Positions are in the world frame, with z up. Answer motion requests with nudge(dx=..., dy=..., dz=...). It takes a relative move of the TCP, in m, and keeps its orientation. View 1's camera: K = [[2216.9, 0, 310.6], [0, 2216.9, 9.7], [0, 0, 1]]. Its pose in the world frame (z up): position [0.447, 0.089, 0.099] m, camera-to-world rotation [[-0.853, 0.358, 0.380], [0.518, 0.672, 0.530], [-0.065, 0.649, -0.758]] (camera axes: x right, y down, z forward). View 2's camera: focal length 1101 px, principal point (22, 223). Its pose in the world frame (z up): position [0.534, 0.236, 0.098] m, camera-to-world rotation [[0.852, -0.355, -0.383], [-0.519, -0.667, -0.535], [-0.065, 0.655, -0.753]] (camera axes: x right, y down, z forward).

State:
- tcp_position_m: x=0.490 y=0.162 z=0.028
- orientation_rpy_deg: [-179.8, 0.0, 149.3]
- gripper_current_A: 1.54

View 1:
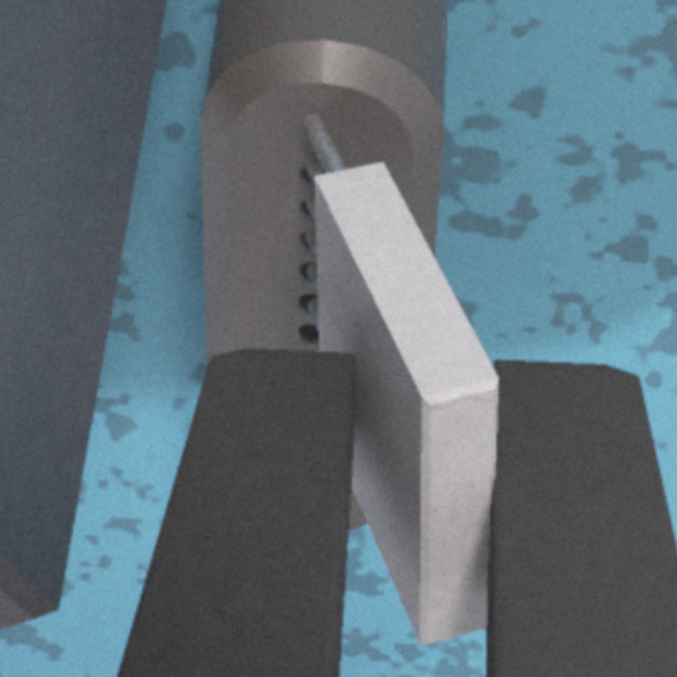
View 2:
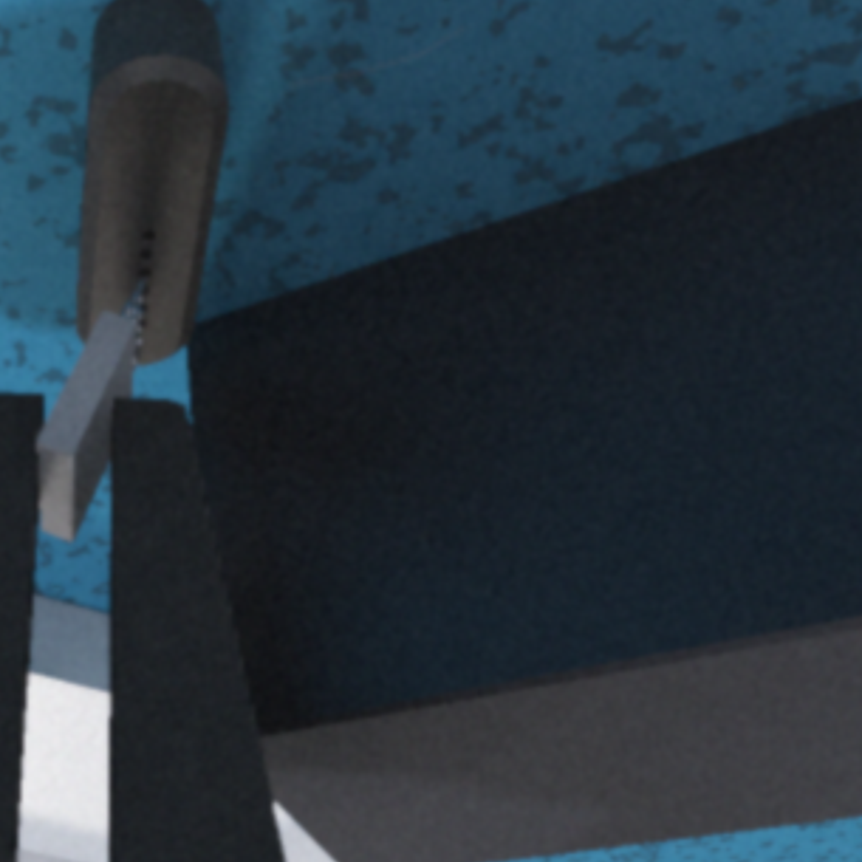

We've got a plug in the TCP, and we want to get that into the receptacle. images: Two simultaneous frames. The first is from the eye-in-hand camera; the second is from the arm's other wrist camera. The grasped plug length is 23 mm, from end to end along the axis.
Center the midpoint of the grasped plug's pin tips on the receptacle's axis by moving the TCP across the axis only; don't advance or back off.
nudge(dx=0.002, dy=0.004, dz=0.000)
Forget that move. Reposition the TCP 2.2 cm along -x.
nudge(dx=-0.022, dy=0.000, dz=0.000)
